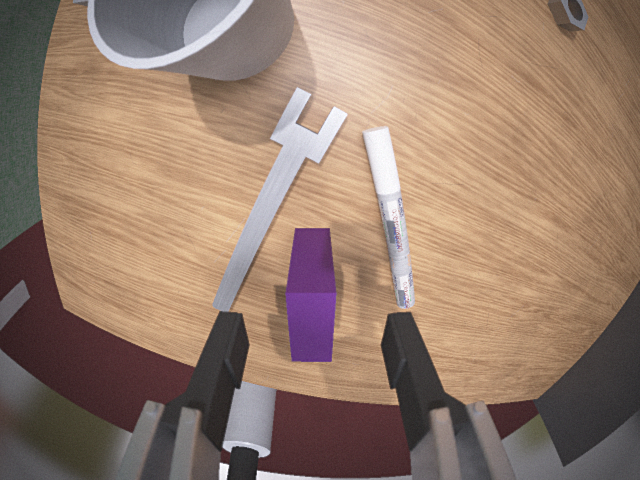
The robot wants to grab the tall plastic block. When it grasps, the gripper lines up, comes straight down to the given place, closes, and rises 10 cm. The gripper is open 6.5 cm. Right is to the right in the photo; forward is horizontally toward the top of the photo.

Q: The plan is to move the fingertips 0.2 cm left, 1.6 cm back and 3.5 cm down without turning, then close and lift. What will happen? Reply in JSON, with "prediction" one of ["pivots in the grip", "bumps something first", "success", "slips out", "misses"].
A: {"prediction": "success"}
